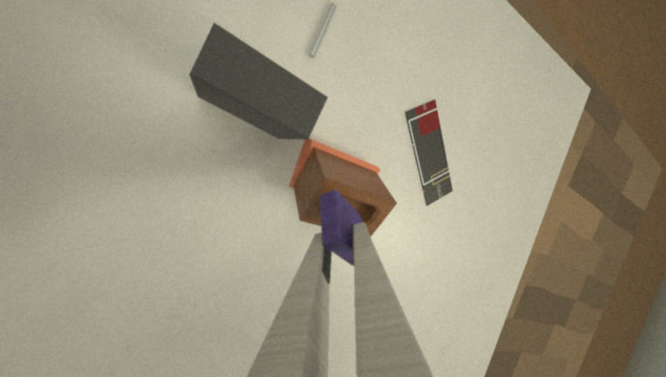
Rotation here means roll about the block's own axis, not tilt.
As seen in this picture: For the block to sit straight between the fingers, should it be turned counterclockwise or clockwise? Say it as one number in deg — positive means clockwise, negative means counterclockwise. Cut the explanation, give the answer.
13
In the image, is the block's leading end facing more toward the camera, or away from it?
away
